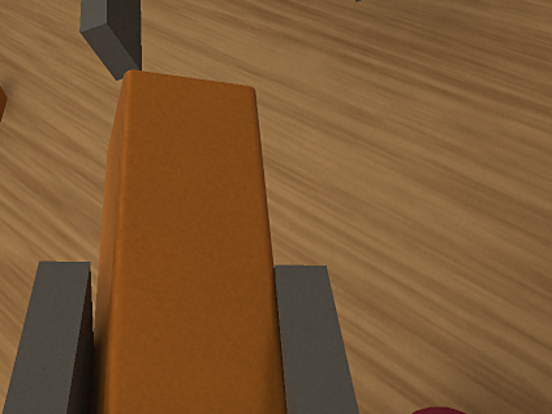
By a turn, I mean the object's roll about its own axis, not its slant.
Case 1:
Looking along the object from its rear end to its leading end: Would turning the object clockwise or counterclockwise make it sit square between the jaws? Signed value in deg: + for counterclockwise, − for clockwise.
11
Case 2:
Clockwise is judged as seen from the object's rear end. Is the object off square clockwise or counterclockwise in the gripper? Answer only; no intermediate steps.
Clockwise
